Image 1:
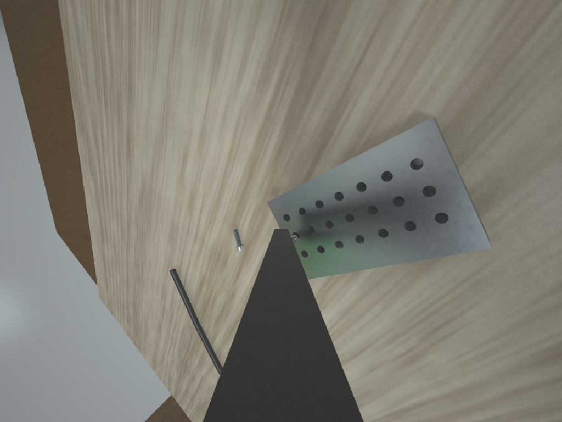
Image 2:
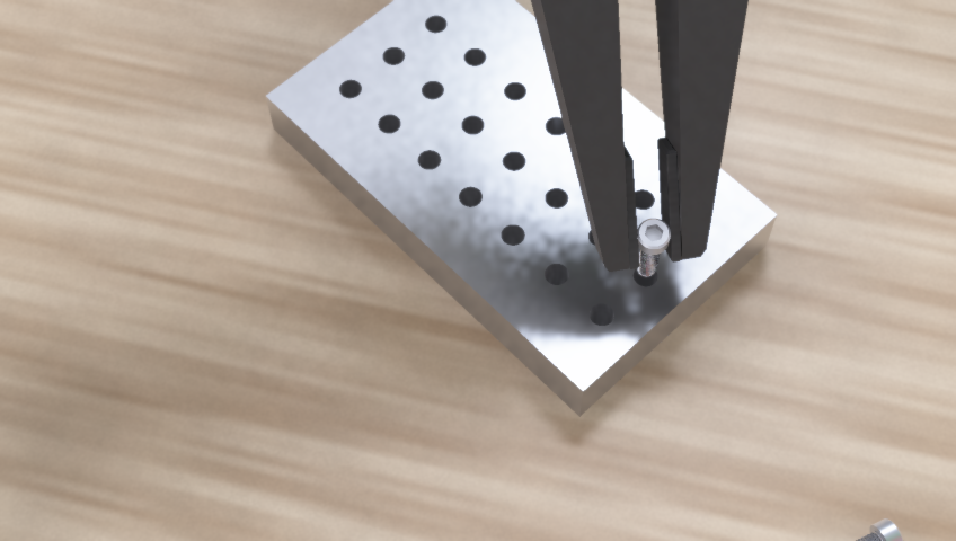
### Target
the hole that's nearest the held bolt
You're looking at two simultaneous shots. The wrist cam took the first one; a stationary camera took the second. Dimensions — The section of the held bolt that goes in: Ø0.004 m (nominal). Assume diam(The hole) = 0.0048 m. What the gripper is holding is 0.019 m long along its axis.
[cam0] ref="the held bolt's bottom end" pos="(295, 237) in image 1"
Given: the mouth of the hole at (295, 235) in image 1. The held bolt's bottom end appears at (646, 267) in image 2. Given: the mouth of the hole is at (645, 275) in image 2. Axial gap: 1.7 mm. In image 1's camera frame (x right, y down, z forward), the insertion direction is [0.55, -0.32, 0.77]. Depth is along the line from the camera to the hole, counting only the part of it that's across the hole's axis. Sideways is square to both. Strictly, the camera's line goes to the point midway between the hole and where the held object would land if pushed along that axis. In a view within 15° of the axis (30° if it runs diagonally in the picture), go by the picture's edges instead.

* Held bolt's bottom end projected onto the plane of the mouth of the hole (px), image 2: (645, 271)
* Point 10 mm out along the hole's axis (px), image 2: (650, 251)

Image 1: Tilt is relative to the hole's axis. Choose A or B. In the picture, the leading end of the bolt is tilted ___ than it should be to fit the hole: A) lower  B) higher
A

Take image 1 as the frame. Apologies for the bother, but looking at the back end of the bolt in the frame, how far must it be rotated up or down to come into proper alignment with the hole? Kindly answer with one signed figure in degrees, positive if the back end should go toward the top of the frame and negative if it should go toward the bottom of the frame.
-8°

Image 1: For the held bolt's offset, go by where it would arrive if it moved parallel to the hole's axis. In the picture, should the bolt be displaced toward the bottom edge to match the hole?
No

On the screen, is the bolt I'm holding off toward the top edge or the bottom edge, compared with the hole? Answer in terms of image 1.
bottom
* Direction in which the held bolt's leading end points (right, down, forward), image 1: [0.66, -0.24, 0.71]

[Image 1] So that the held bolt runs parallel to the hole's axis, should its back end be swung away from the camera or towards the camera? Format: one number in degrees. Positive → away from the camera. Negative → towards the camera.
-3
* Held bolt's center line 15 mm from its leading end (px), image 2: (652, 240)
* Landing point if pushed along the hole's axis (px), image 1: (296, 236)
